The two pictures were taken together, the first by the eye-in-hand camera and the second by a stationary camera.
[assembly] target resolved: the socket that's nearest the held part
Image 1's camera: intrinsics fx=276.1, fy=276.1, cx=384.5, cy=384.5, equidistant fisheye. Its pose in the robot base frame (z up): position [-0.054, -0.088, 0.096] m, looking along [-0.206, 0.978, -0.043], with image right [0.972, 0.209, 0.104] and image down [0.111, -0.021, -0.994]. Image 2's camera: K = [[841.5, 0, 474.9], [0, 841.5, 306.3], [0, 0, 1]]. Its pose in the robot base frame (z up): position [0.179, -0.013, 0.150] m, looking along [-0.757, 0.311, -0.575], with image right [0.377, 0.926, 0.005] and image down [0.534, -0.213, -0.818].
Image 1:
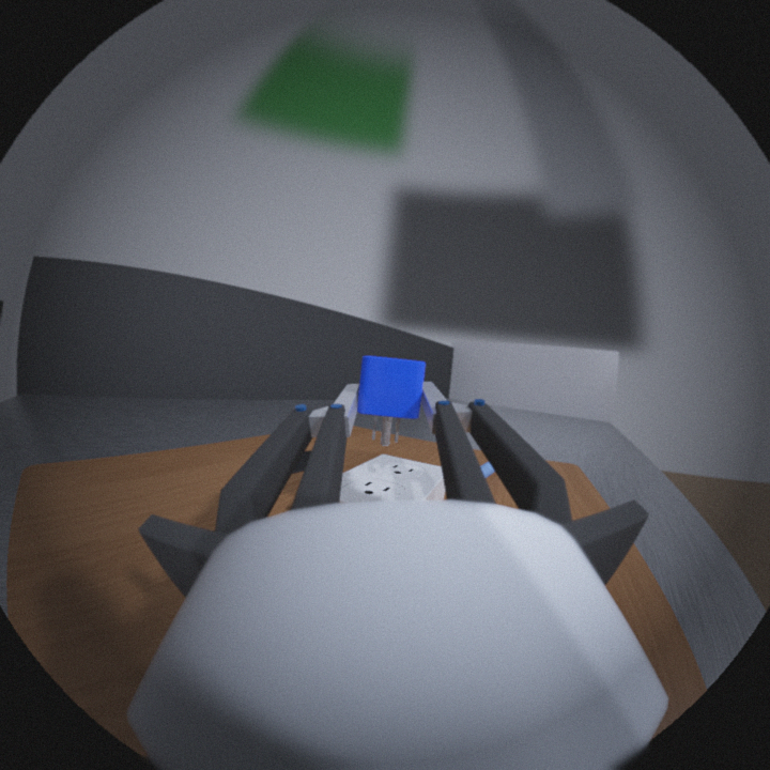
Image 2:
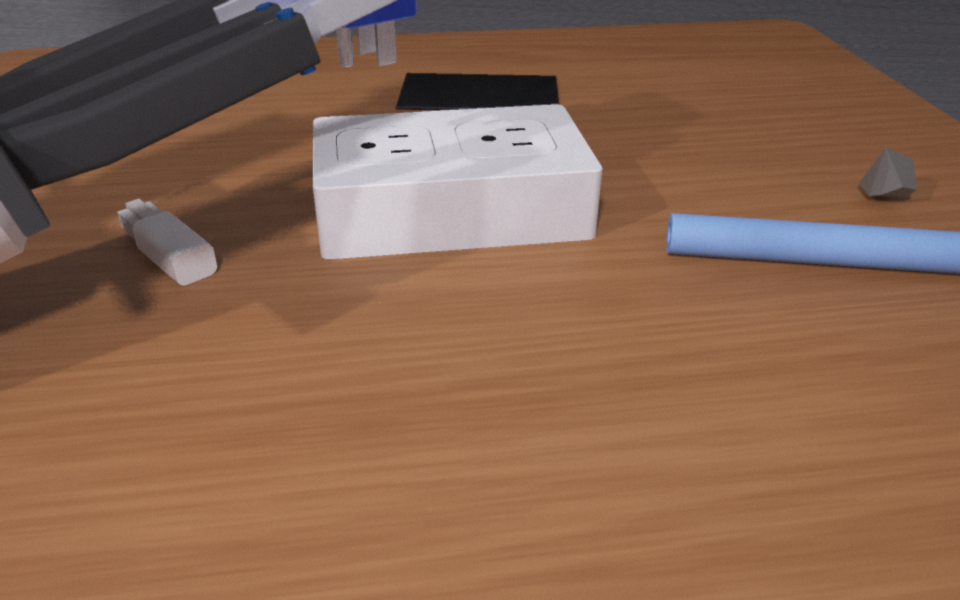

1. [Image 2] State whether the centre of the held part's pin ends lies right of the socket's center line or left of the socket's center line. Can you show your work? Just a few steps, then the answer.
Bottom at [363, 61], socket at [385, 144]
Gap along the axis ≈ 32.0 mm
Pushed straight in, it lands at [369, 153]
Its miss has a component of 15.8 px left
Scale that way ≈ 2.89 px/mm
Offset = 15.8 / 2.89 = 5.5 mm
Answer: left
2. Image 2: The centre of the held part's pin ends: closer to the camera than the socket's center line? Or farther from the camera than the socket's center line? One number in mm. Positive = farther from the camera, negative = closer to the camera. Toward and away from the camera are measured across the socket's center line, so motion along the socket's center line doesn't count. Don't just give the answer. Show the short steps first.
Image 2: bottom at [363, 61], socket at [385, 144]
Image 1: bottom at [384, 442], socket at [373, 489]
Let g be the gap along the axis, d the offset away from image 2's camera, and s the offset to the right in image 2
s ≈ -5.5 mm
In image 2 it looks 26.5 mm out along the axis: 0.91 g + 0.41 d = 26.5
In image 1 it looks 3.4 mm across the axis (right is positive): -0.89 d + 0.46 s = 3.4
Solving: g = 32.1 mm, d = -6.7 mm
Answer: -6.7
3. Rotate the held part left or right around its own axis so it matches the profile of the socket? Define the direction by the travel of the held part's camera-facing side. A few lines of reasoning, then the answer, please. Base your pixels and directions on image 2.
Across its bottom, its midline runs from [340, 66] to [385, 56]
Matched to the socket, that would run from [337, 62] to [388, 60]
So it's rolled about 26° right
Answer: left
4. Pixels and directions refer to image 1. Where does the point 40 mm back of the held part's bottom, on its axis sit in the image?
[392, 368]
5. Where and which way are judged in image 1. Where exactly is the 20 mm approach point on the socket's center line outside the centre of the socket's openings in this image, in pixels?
[376, 458]
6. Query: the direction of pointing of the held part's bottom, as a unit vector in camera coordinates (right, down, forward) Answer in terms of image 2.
[0.00, 0.82, 0.57]
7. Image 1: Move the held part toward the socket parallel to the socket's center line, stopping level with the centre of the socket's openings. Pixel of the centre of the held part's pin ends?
[378, 495]
